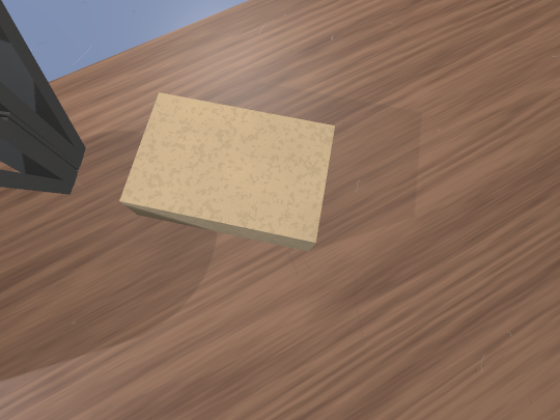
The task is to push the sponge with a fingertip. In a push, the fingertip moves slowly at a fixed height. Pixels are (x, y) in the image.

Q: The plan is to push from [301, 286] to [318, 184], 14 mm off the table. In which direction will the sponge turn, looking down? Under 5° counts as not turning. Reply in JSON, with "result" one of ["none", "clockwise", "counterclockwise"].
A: {"result": "counterclockwise"}
